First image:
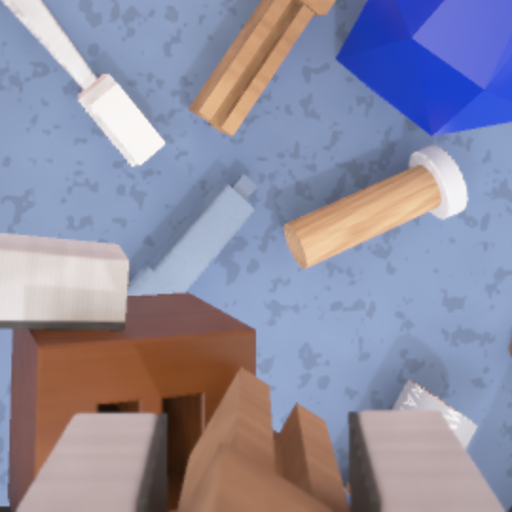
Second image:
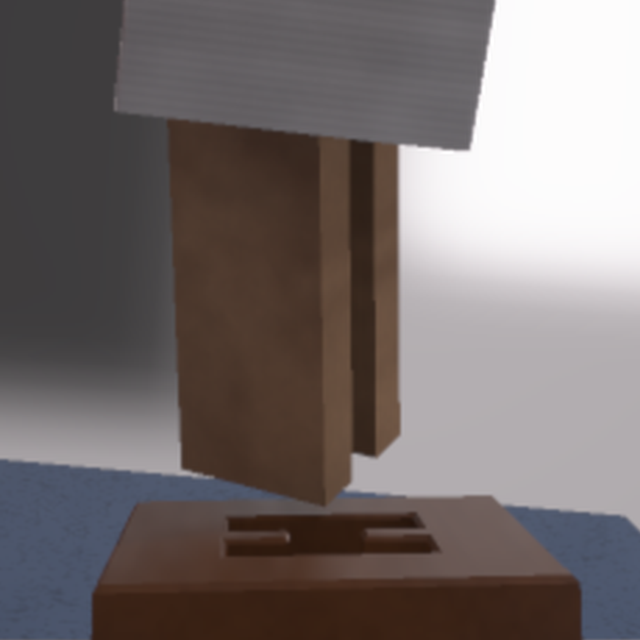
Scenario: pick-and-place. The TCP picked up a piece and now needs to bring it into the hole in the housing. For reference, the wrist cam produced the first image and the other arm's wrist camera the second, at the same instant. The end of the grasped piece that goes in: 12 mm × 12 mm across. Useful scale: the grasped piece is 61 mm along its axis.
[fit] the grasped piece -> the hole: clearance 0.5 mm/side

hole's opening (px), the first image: (150, 456)
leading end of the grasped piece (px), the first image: (257, 438)
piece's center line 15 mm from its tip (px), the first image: (258, 479)
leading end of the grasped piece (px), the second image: (293, 452)
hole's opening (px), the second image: (325, 533)
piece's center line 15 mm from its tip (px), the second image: (289, 261)
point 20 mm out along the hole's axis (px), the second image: (323, 226)
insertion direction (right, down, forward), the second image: [0.01, 0.99, -0.13]
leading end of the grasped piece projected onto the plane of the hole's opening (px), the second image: (293, 501)
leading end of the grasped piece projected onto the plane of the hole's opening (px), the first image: (248, 430)
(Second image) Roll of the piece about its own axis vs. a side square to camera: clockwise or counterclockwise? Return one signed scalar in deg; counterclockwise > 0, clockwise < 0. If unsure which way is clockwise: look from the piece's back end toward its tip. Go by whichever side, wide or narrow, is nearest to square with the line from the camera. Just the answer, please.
-30
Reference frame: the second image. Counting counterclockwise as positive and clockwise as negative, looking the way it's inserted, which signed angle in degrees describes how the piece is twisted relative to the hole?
-32°
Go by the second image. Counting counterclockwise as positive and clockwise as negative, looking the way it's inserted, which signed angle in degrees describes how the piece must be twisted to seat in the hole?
32°
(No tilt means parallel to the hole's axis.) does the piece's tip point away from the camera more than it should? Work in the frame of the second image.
yes
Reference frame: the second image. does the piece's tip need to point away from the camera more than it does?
no
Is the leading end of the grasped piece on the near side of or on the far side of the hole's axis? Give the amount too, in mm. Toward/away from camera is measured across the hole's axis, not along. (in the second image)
far side, 12 mm
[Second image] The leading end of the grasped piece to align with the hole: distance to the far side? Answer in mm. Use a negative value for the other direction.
-12
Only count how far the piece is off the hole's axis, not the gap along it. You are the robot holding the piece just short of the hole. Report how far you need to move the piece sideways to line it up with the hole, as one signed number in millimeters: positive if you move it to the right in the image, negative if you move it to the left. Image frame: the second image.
+2 mm
